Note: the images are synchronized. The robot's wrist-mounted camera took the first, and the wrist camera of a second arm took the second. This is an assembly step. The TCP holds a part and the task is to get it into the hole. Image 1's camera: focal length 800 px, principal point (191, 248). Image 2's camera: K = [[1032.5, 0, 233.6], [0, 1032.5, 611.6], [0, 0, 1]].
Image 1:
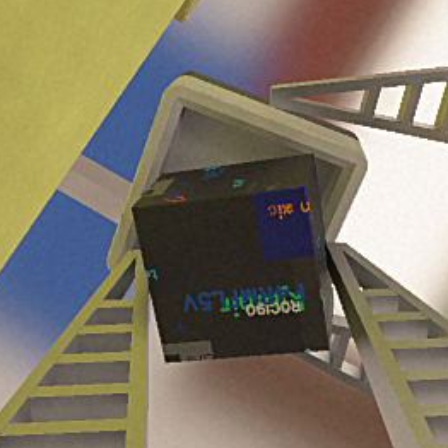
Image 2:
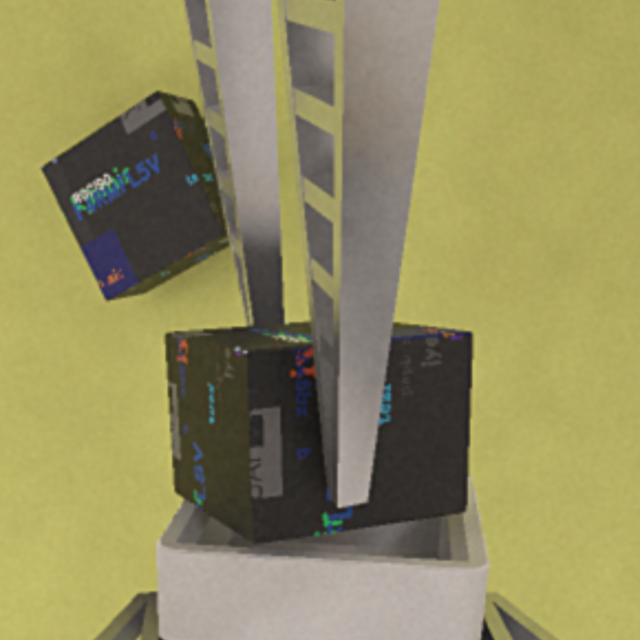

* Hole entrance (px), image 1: (232, 216)
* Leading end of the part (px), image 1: (248, 236)
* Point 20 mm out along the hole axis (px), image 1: (225, 244)
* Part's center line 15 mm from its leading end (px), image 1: (238, 261)
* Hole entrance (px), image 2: (329, 505)
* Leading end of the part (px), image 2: (312, 503)
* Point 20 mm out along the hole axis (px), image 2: (336, 376)
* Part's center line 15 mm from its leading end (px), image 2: (310, 403)
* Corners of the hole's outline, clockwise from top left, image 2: (231, 465), (445, 477), (454, 555), (191, 539)
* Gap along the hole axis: 1.9 mm
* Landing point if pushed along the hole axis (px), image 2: (311, 514)
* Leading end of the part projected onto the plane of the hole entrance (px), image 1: (249, 233)

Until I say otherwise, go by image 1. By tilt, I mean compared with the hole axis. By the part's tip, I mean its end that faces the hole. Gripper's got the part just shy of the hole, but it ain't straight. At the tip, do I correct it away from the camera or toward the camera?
Away

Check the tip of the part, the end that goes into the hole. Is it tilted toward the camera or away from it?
Toward the camera

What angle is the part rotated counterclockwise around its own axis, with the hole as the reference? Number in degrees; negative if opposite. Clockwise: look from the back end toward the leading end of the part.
30

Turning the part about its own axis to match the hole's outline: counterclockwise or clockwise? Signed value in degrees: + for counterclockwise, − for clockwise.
-30

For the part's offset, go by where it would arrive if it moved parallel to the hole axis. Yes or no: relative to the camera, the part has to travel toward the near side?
Yes

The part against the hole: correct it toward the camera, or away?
toward the camera

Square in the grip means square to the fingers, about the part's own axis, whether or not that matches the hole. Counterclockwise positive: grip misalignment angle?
+9°

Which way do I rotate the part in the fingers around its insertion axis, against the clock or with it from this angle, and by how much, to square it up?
With the clock, 9°

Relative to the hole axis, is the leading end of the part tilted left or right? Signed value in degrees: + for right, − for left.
5

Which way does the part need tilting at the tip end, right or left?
Left

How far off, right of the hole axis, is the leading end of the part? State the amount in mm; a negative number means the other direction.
4.4

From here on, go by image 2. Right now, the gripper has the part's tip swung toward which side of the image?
Right

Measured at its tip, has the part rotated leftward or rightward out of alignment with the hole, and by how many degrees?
Rightward, 3°

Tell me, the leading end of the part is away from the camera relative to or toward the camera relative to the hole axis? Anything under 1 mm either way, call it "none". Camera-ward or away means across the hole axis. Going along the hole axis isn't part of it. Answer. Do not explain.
Toward
